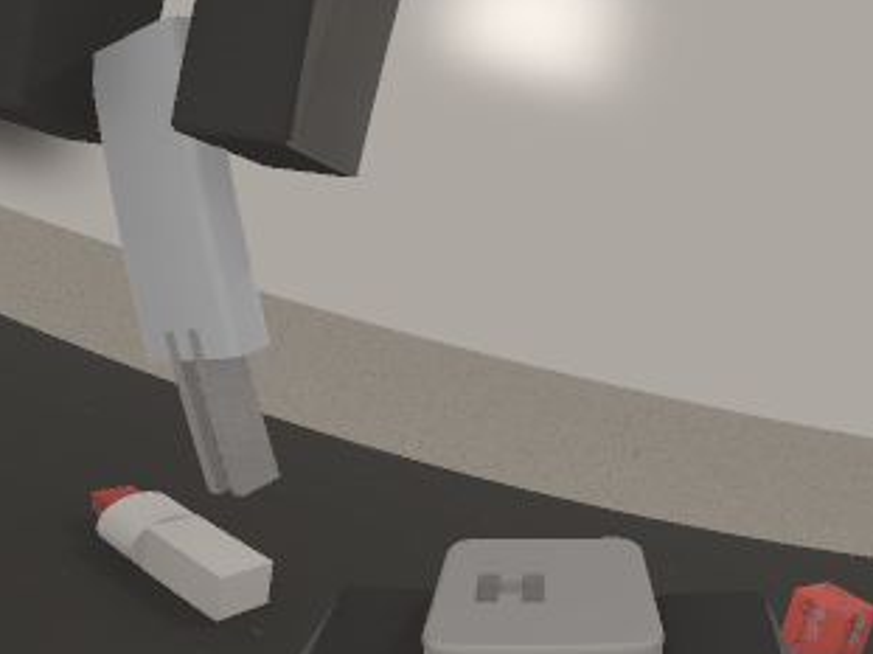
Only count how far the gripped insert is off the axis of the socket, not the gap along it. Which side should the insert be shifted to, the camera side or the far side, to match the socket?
The camera side, 18.7 mm.
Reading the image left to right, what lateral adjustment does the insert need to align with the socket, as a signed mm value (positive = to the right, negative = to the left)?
+24.1 mm
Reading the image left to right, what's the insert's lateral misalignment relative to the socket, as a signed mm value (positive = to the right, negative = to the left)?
-24.1 mm
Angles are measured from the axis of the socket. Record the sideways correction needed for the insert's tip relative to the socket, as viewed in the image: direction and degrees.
Left, 12°
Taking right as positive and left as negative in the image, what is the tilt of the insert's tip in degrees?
12°
